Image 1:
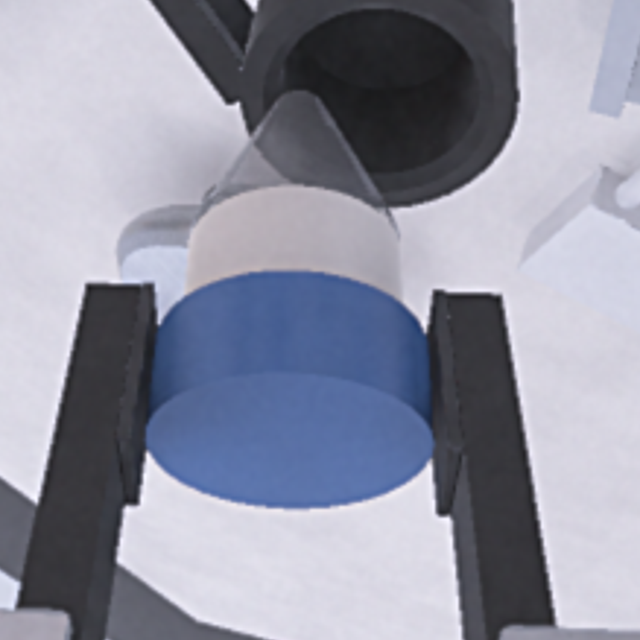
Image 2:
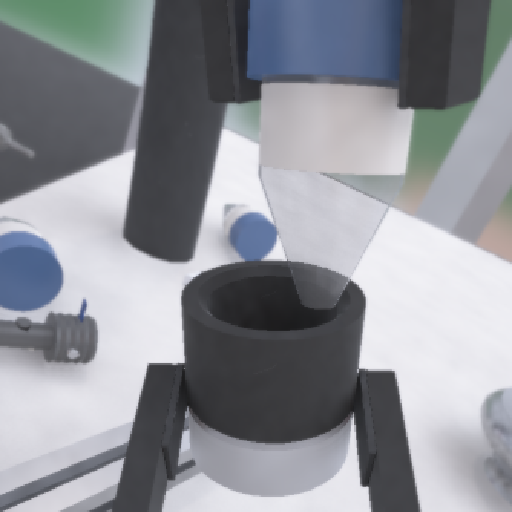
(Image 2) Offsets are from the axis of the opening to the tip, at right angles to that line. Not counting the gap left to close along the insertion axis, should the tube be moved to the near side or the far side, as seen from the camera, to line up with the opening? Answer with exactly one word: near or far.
far

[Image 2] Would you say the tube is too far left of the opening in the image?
No

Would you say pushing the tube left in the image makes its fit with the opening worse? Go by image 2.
No

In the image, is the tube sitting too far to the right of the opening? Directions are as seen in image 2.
Yes

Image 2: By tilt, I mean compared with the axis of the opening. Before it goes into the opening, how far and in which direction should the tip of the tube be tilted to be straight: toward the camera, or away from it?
9.6° away from the camera
